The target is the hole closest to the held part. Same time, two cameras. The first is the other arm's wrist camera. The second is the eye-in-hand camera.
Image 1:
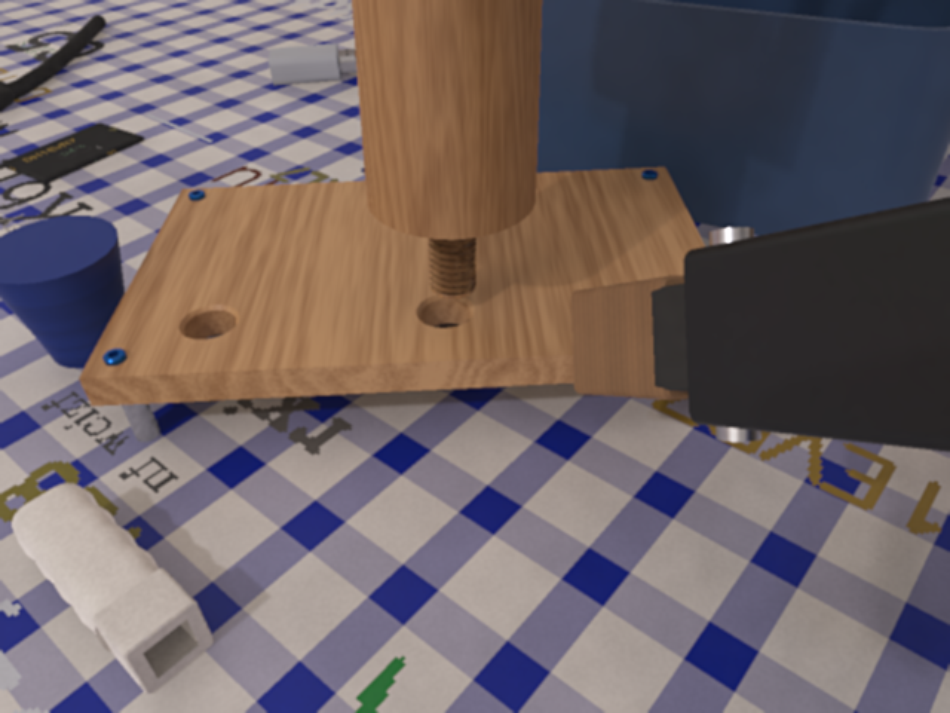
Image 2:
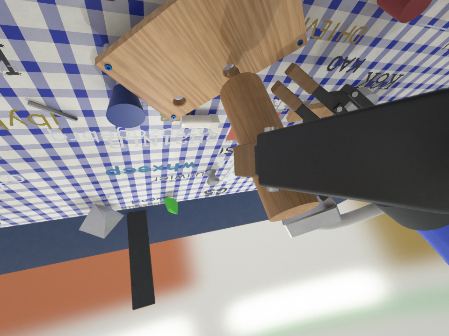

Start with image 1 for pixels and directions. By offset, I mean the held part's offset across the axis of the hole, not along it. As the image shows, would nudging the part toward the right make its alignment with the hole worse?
Yes

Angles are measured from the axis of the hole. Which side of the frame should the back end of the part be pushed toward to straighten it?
Left

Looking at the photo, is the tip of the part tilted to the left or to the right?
To the left.

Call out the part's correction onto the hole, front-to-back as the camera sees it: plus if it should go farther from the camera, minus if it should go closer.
-1.9 mm

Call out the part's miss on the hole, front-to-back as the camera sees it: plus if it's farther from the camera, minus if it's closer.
+1.9 mm
